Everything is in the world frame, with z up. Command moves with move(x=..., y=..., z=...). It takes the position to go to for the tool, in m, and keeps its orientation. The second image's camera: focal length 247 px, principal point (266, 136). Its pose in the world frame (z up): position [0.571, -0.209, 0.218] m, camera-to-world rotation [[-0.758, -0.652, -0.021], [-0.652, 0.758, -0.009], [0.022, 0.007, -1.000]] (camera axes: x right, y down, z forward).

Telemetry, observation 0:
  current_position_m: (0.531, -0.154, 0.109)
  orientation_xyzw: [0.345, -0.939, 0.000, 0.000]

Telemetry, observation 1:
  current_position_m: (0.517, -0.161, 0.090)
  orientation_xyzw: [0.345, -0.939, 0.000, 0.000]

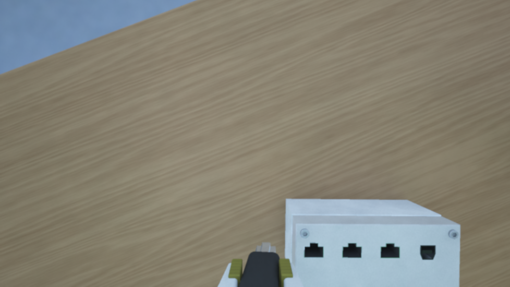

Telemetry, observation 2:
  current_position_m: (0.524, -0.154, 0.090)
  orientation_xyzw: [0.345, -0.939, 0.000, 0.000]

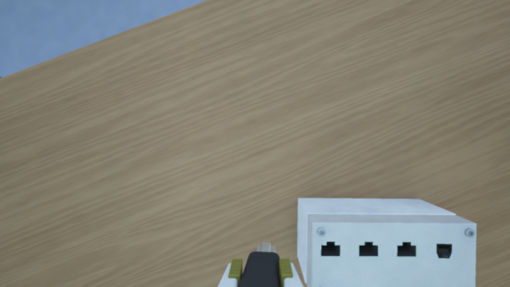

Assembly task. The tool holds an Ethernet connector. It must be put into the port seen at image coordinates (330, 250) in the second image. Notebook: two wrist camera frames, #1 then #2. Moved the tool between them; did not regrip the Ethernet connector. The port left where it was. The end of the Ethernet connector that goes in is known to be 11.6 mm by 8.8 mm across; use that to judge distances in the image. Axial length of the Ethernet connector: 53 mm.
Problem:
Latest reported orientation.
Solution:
[0.345, -0.939, 0.000, 0.000]

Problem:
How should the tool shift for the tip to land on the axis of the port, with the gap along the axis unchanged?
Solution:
move(x=0.493, y=-0.180, z=0.090)

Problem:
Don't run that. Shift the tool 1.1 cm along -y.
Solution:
move(x=0.524, y=-0.165, z=0.090)
